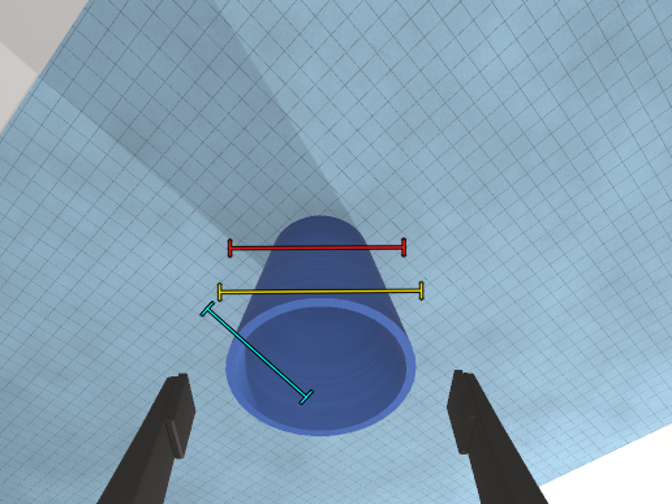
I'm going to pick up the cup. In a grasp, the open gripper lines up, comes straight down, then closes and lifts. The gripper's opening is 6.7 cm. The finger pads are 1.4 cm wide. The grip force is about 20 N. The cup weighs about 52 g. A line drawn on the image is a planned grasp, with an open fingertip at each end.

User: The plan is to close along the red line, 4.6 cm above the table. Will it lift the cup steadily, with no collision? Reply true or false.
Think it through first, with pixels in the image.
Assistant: Open fingertips: (229, 248) and (403, 247)
Way in: clear.
The fingers overlap it by 3.5 cm from their tips.
They meet a corner or a slope.
That's too steep for friction to hold.
Answer: false
